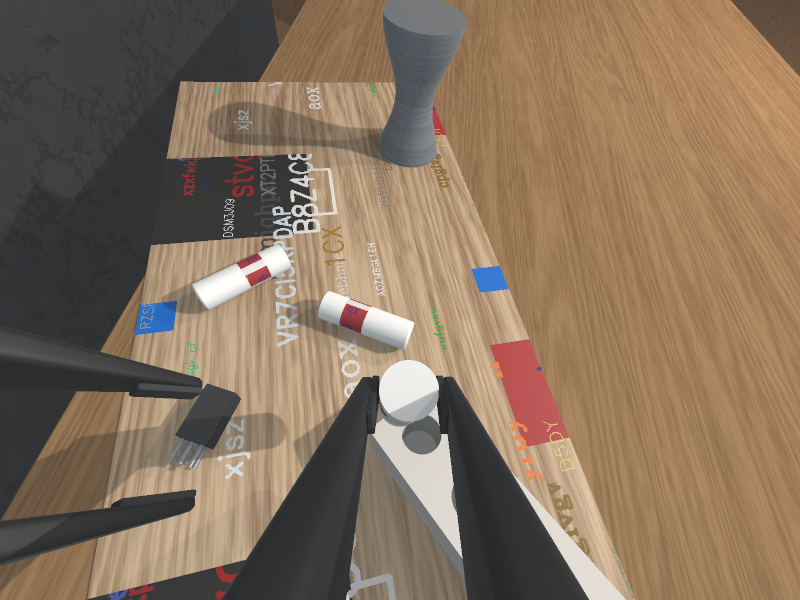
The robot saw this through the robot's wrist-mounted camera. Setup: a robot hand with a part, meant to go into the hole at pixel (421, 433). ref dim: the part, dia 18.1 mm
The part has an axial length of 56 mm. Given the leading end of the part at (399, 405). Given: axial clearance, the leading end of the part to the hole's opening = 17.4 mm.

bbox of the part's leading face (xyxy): [381, 386, 417, 424]
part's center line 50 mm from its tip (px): (407, 392)
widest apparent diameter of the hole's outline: 41 px
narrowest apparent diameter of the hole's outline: 39 px
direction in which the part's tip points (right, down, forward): [-0.07, 0.35, 0.93]
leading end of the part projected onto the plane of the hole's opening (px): (399, 418)
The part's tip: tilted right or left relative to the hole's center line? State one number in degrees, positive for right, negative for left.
-4.3
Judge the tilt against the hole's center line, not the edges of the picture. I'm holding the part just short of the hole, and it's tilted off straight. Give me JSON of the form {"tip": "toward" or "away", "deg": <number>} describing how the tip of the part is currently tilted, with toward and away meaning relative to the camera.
{"tip": "away", "deg": 16.3}
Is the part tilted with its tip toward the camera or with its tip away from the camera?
It's tilted 16.3° with its tip away from the camera.
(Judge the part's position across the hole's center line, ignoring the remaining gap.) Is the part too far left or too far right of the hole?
left
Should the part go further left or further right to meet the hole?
right
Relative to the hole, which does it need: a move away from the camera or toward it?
toward
